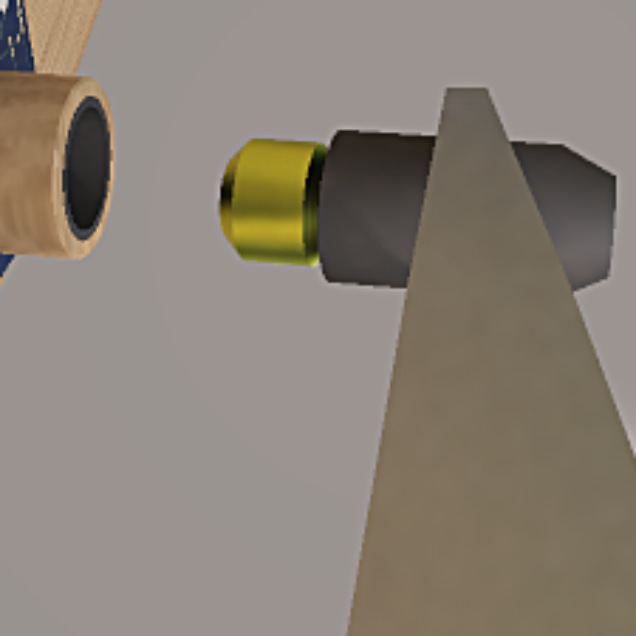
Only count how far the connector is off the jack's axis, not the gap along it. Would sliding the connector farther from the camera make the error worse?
No

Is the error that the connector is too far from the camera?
No

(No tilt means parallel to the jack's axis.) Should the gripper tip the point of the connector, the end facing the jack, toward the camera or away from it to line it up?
Toward the camera

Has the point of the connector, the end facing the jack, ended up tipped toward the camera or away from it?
Away from it

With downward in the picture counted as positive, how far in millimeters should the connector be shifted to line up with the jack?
-2 mm

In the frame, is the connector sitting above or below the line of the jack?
Below
